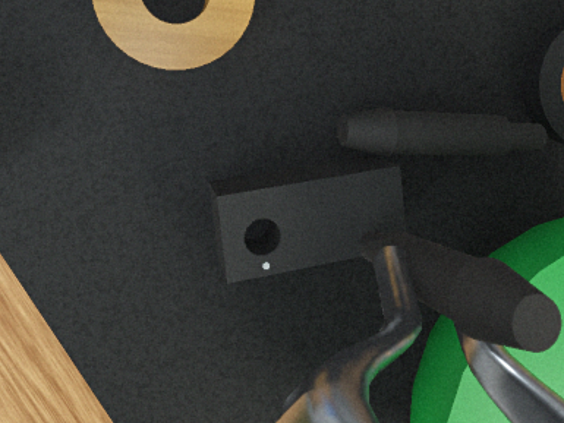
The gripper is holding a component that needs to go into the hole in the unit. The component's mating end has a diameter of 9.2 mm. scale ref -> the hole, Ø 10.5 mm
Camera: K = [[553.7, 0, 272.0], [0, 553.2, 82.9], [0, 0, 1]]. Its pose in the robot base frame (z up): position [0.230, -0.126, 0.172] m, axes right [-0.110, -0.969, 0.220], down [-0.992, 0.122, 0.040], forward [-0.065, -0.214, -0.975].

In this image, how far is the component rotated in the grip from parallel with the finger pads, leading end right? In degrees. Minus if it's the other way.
4.2
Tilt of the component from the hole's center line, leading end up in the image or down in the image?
down
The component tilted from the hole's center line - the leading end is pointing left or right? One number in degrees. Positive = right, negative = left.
-0.2
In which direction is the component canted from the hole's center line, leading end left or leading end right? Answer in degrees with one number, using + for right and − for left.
-0.2
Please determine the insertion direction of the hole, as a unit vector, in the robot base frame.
[0.00, 0.00, -1.00]
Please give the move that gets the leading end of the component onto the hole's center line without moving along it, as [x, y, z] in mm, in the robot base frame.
[8.4, 32.5, 0.0]
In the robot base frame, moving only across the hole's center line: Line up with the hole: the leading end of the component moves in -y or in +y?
+y
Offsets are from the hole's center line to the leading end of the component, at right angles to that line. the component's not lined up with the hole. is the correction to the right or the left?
to the left
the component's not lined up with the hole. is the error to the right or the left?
to the right
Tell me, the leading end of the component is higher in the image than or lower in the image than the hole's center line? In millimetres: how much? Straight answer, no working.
4.7 mm lower
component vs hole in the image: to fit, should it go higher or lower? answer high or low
high
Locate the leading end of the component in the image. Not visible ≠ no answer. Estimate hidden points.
[373, 245]
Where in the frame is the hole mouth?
[262, 237]
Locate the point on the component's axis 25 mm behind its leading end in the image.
[412, 264]
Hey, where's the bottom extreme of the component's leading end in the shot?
[374, 260]
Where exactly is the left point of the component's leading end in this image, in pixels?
[359, 246]
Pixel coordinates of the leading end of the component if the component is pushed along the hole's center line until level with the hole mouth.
[372, 244]
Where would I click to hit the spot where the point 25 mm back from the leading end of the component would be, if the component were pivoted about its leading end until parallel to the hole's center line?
[412, 277]
